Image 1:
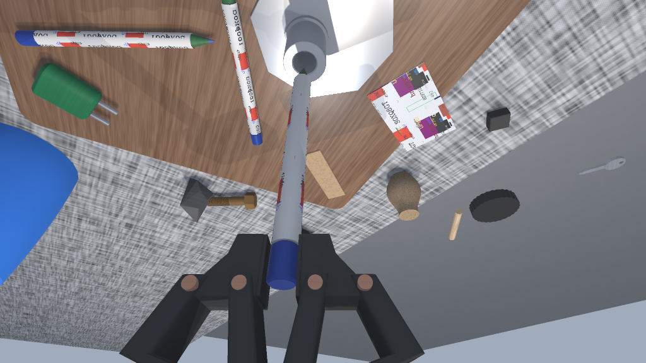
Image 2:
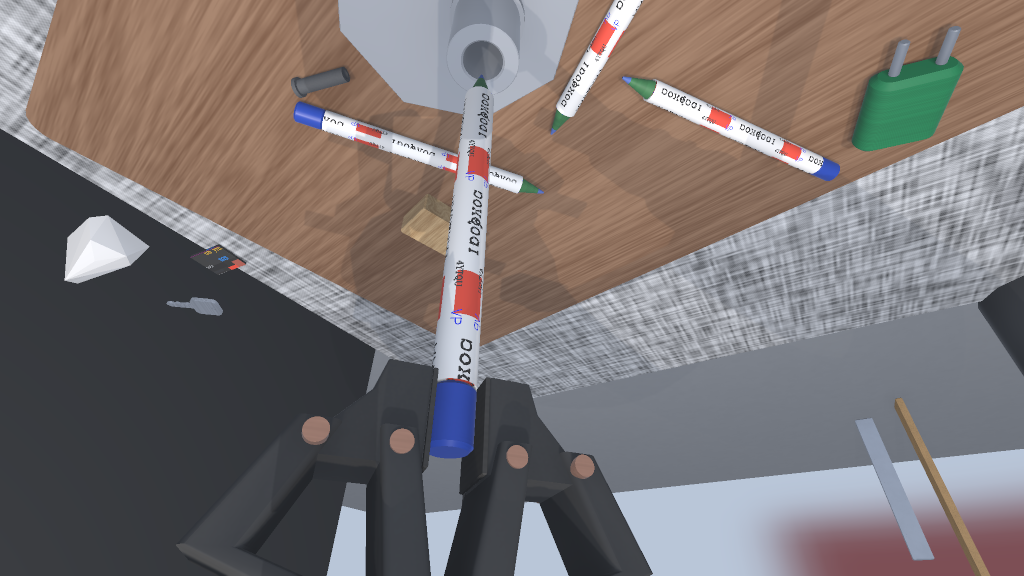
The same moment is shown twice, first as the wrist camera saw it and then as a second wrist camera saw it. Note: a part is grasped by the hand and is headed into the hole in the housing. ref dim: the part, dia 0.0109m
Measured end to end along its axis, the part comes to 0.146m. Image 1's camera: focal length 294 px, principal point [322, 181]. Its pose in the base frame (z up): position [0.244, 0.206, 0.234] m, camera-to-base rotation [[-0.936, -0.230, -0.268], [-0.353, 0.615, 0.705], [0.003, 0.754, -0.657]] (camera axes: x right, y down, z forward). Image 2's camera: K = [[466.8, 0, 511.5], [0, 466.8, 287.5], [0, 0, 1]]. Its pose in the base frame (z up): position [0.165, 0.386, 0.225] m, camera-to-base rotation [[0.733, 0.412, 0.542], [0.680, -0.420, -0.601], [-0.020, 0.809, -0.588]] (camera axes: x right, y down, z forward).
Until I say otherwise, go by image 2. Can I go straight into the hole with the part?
Yes. It's lined up and straight, so push it straight in.
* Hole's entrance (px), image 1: [304, 63]
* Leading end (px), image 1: [303, 68]
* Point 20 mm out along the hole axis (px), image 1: [303, 78]
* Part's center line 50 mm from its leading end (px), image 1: [299, 114]
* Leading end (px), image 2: [481, 75]
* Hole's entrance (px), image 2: [482, 62]
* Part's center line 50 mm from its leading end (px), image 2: [474, 158]
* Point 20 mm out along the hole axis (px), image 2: [479, 90]
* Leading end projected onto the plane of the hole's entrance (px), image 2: [482, 64]
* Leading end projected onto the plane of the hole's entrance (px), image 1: [304, 62]
